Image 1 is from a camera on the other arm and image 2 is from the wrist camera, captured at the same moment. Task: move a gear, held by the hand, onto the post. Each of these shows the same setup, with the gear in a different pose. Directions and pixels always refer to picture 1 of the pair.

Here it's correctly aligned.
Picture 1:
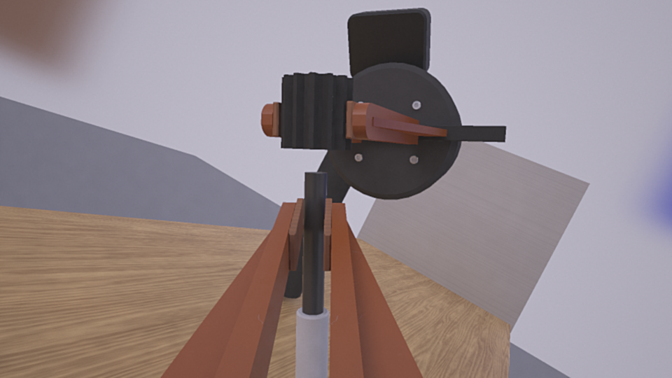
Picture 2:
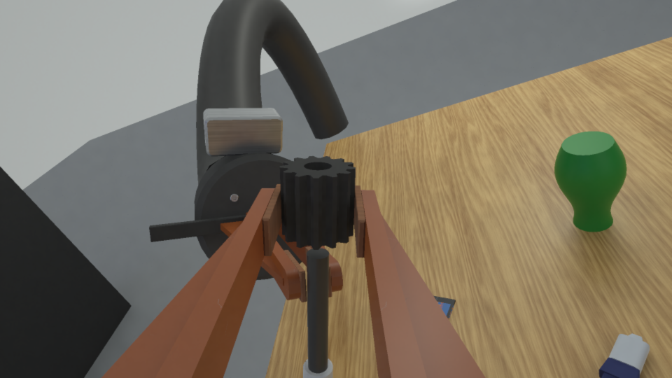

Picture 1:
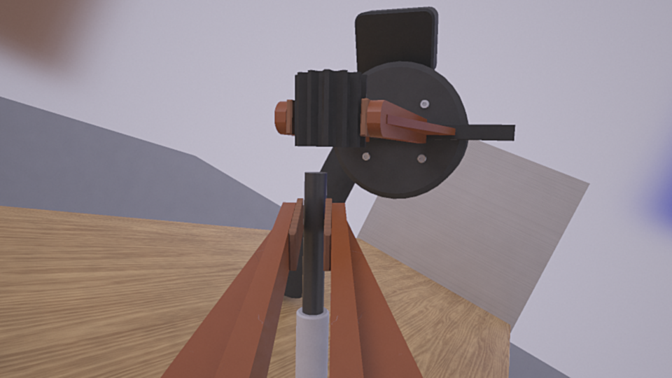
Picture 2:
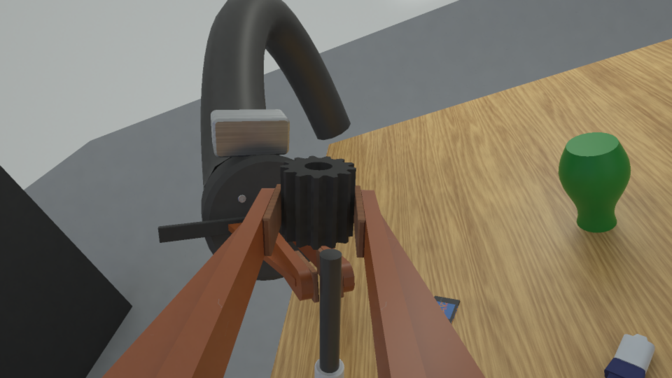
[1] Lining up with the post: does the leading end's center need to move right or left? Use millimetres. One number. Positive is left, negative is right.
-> +5
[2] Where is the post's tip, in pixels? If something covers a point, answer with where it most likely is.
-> [315, 172]
